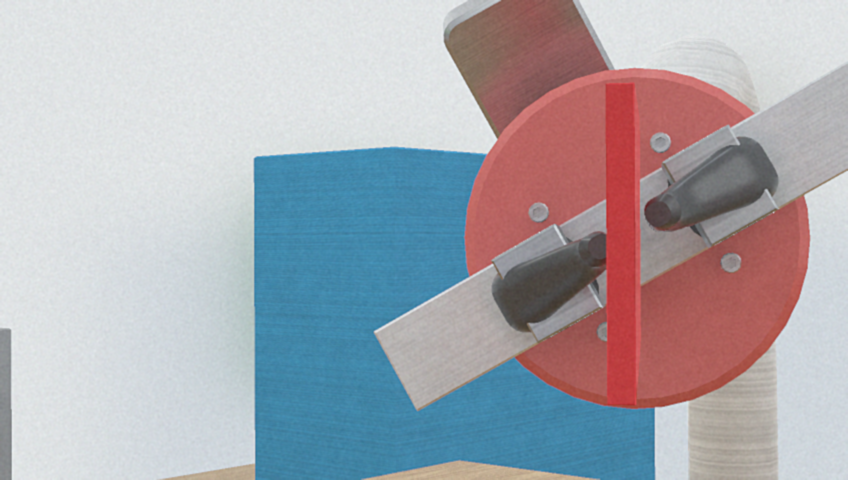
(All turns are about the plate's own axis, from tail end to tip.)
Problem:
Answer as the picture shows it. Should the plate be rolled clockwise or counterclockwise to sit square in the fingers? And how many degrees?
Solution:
29 degrees counterclockwise
